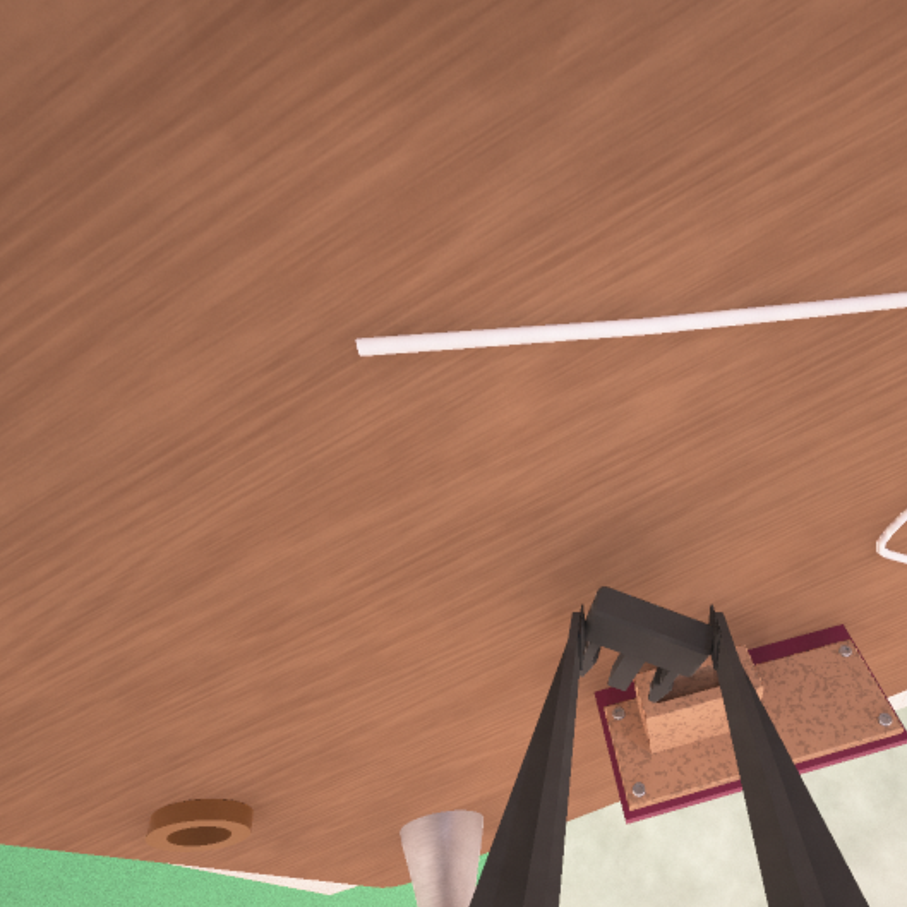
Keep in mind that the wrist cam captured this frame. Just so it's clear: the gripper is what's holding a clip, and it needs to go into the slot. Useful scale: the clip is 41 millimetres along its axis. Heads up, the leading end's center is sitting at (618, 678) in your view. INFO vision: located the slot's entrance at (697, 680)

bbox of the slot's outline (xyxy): [648, 657, 746, 704]
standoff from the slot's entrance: 15.0 mm
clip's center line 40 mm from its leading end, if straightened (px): (603, 613)
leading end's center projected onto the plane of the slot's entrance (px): (622, 698)
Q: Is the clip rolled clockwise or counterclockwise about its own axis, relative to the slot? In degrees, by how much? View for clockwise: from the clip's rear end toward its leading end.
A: clockwise, 27.7 degrees
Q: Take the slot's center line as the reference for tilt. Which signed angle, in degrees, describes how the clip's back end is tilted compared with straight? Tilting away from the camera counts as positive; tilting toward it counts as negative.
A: -3.2°
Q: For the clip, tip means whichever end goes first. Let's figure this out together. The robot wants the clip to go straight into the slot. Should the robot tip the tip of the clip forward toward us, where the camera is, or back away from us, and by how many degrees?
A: Forward toward us, 3.2 degrees.
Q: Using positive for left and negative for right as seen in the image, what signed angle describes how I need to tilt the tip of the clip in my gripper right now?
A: -21.5°
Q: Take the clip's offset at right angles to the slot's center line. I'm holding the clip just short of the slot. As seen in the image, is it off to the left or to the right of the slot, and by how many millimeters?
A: To the left, 27.5 mm
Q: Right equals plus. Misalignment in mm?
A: -27.5 mm
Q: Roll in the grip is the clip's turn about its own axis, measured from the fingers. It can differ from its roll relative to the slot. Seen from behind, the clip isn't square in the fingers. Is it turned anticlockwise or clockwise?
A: clockwise
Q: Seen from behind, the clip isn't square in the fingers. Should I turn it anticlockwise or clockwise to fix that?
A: anticlockwise
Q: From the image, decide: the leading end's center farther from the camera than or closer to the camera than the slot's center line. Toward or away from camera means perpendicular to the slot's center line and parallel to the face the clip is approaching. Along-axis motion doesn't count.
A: closer
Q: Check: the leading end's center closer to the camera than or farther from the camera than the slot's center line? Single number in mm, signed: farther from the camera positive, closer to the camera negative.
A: -4.2
